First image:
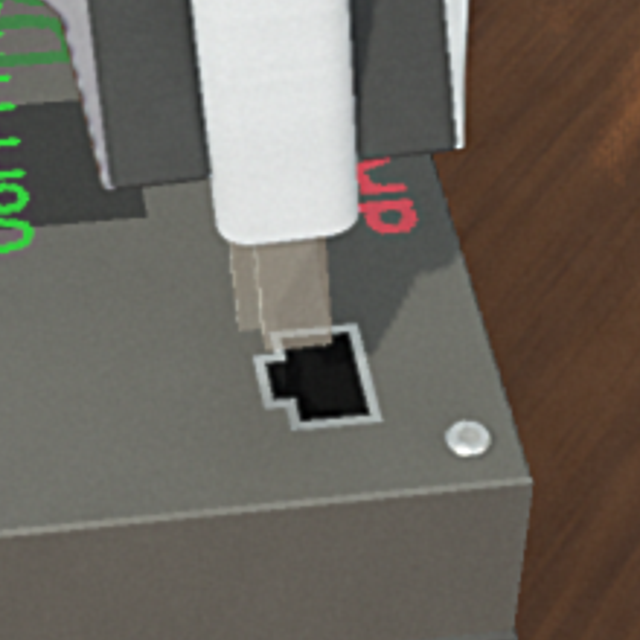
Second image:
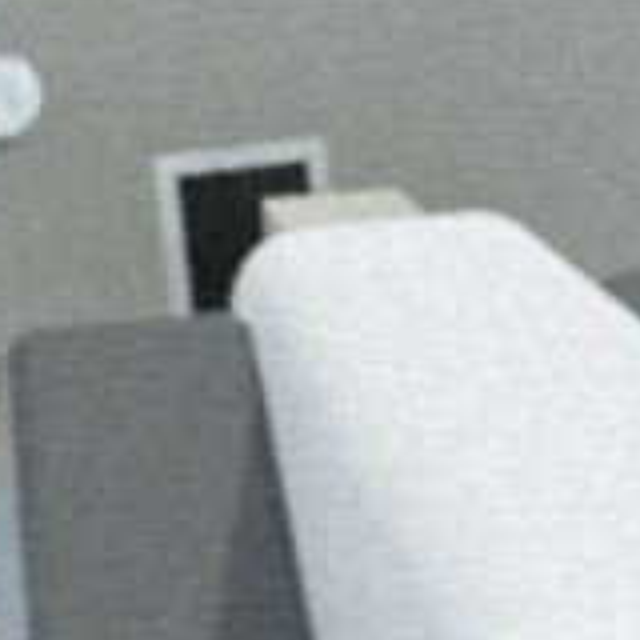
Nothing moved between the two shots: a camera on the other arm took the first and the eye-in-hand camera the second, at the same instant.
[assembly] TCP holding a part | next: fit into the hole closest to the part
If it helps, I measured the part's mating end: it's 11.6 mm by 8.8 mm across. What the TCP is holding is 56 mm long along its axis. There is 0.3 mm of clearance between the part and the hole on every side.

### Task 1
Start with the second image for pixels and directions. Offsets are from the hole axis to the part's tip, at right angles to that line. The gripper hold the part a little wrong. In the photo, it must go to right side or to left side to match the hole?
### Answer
Left side
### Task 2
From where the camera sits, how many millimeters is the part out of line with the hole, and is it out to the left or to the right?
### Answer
3.6 mm, to the right
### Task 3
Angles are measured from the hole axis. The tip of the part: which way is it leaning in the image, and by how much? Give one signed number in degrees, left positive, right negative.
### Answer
5°
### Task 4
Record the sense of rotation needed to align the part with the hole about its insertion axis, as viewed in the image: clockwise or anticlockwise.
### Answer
anticlockwise
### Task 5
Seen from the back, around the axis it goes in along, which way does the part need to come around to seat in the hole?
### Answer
Counterclockwise
